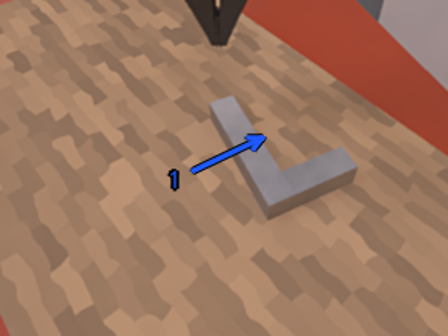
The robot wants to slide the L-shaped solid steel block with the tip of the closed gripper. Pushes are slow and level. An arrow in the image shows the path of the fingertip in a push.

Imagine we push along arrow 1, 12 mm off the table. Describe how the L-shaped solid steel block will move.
It slides, and turns clockwise by about 30° (seen from above).
